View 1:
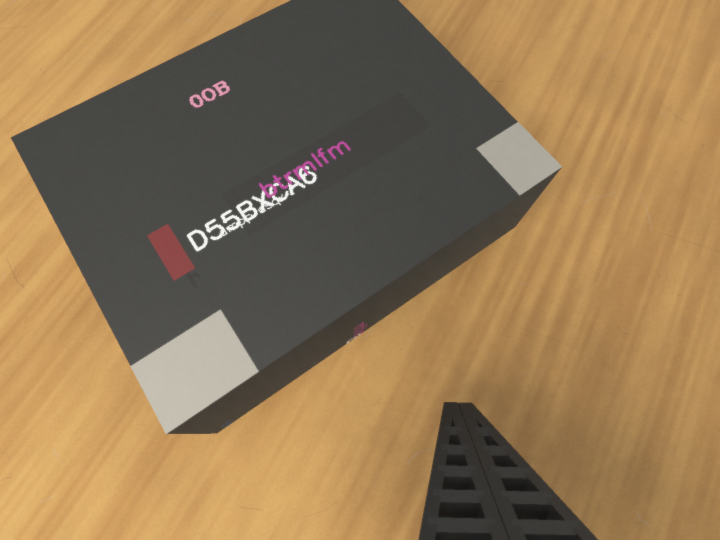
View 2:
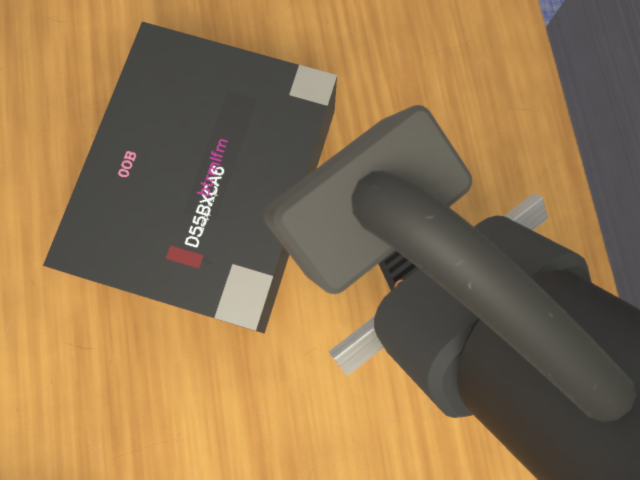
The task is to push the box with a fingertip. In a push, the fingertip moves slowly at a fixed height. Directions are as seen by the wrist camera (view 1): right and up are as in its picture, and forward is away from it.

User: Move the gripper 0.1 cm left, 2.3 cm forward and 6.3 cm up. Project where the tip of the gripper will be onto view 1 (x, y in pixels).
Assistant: [437, 196]

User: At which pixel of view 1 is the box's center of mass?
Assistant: [293, 187]

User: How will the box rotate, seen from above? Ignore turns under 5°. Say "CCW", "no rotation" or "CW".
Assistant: CCW

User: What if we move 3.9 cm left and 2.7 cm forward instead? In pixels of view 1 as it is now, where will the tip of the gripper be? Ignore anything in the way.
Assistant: [327, 383]

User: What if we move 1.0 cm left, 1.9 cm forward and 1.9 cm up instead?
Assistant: [413, 332]

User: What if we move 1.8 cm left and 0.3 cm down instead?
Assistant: [394, 419]

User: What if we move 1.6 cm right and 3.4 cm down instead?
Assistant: [513, 529]
